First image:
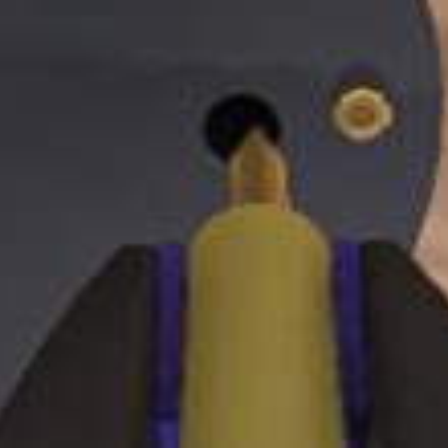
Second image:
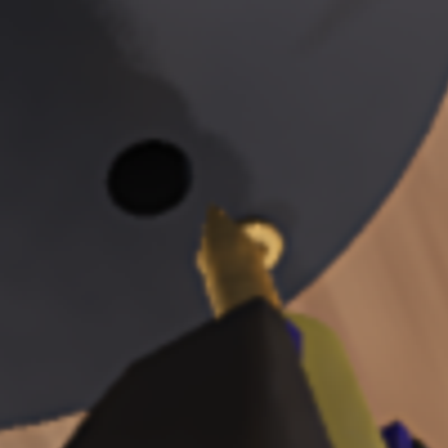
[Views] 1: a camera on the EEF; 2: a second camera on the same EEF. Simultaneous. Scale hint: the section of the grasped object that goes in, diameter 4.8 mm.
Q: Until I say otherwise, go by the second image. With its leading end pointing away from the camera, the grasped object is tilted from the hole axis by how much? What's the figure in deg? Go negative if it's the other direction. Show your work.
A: If it were straight, the grasped object would be seen about 33° from end-on
It's seen about 34° from end-on
Its back end leans 34 - 33 = 1° further from the camera, so its leading end points nearer to the camera
So: -1

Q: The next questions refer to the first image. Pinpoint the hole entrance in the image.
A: [241, 129]

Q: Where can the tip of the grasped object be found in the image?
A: [256, 130]

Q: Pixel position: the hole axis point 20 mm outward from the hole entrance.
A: [241, 233]

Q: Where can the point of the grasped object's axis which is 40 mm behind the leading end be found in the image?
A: [261, 400]

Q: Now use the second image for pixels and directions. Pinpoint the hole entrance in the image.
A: [150, 178]

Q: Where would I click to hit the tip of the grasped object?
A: [212, 207]

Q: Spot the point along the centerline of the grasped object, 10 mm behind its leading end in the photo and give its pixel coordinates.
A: [236, 277]

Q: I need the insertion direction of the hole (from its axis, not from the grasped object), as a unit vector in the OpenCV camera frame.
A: [-0.23, -0.59, 0.77]

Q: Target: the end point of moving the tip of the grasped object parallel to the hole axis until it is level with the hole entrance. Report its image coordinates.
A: [192, 161]

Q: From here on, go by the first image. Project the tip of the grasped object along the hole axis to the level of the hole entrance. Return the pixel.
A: [255, 95]
